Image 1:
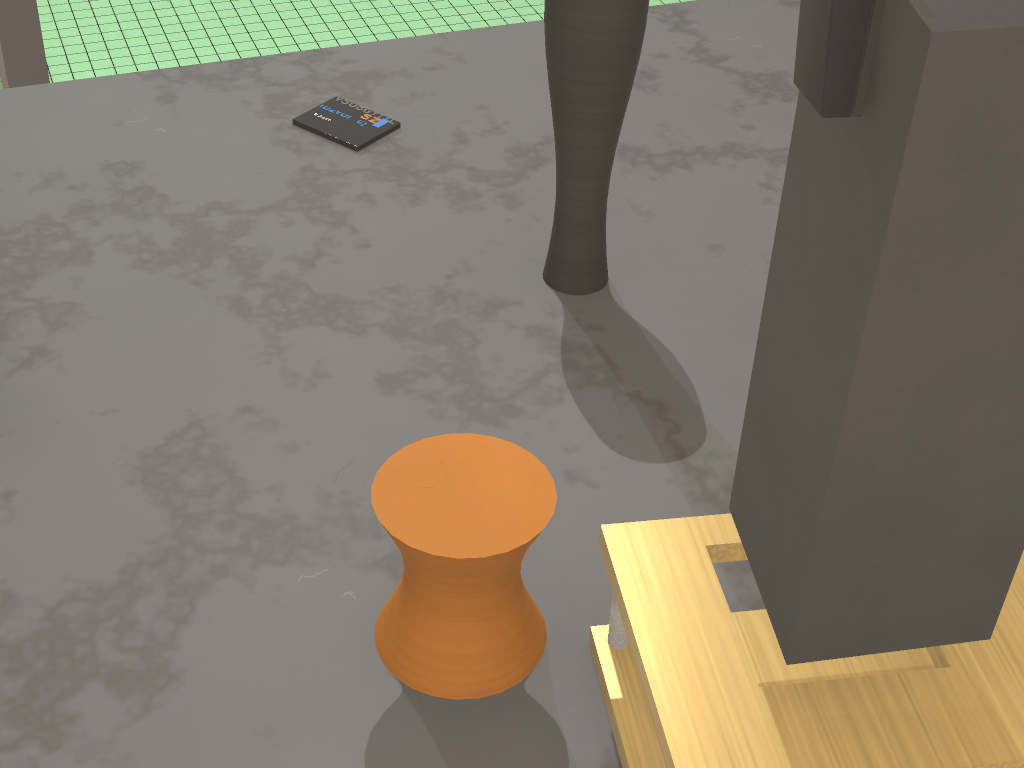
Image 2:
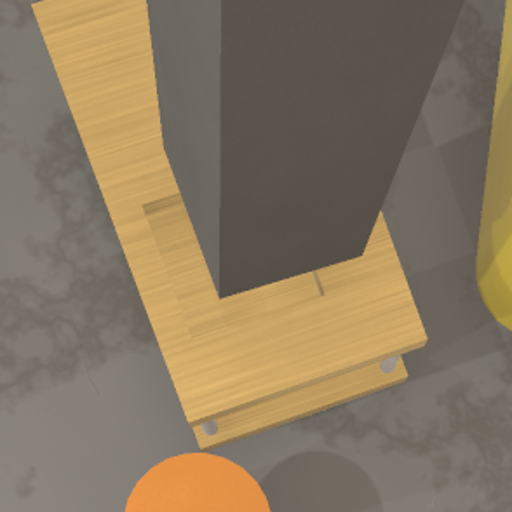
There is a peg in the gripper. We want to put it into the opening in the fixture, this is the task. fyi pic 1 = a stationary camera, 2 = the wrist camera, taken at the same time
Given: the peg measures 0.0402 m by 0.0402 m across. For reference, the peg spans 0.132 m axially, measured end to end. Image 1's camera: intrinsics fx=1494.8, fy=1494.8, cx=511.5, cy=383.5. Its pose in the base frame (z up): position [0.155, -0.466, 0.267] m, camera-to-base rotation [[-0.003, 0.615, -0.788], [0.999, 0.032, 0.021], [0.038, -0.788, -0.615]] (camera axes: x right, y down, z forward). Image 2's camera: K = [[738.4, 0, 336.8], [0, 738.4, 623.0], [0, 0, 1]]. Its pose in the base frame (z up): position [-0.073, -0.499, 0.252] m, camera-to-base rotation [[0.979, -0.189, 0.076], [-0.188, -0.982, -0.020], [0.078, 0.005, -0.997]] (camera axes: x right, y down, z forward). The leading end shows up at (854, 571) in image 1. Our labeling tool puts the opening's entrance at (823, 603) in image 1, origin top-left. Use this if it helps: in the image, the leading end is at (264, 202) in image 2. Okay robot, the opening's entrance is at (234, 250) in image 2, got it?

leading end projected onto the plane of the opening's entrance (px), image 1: (837, 637)
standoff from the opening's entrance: 19.4 mm
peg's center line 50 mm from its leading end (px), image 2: (281, 60)
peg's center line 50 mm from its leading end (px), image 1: (903, 385)
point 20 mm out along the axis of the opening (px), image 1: (839, 535)
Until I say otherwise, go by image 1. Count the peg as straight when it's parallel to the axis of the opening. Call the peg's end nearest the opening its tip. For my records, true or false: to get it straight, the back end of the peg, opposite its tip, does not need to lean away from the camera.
False
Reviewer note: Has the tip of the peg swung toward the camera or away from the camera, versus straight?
The tip has swung 5° away from the camera.
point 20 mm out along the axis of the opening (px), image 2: (229, 212)
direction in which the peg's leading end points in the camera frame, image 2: [-0.16, -0.01, 0.99]
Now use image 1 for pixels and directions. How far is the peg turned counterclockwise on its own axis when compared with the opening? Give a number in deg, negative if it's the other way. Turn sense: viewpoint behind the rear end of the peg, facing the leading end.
0
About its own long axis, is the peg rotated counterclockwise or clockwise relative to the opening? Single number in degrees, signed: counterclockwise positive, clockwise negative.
0
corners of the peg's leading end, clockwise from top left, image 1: (729, 508), (914, 487), (990, 639), (786, 665)
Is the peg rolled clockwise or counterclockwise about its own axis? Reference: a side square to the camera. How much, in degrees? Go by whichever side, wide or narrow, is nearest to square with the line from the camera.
counterclockwise, 30°
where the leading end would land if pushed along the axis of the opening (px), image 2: (266, 240)
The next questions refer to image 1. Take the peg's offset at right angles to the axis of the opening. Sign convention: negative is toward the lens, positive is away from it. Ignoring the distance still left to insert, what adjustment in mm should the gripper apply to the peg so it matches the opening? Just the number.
8.5
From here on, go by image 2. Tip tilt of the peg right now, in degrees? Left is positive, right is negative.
+5°
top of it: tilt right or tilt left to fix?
left
